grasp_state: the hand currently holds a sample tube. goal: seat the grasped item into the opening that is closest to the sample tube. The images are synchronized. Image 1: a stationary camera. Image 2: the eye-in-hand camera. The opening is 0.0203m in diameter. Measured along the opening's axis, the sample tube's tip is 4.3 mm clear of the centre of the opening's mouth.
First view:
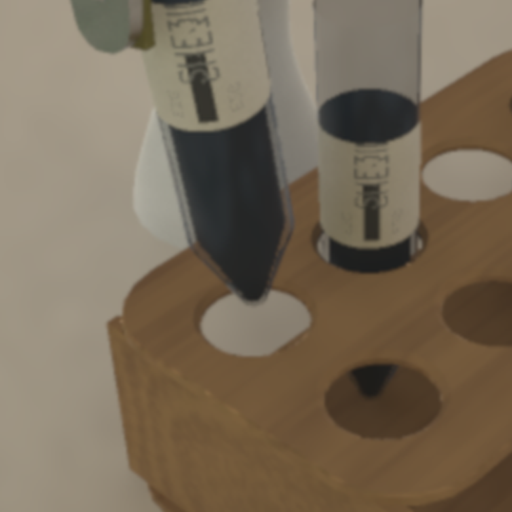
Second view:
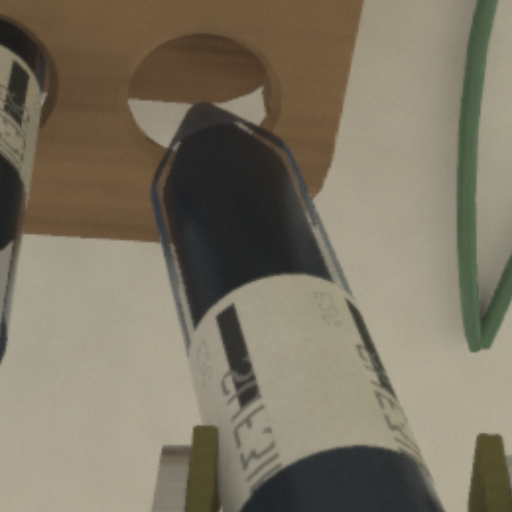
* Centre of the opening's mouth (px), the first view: (255, 314)
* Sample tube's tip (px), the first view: (254, 297)
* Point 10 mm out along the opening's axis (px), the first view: (252, 271)
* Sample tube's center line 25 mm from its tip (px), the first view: (233, 193)
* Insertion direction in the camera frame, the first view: [0.05, 0.77, 0.64]
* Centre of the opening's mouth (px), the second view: (200, 101)
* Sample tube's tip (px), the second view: (202, 116)
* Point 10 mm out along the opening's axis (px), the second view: (203, 140)
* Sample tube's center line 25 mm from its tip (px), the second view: (238, 226)
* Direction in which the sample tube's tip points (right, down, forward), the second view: [-0.20, -0.44, 0.88]
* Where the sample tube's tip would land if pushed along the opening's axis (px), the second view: (201, 100)
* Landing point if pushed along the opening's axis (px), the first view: (255, 315)
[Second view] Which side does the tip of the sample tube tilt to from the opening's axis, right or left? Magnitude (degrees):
7° left
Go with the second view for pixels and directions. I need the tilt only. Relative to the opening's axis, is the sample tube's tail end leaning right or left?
Right
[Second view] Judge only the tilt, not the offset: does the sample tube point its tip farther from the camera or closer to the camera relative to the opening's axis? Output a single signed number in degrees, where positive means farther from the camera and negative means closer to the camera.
-1
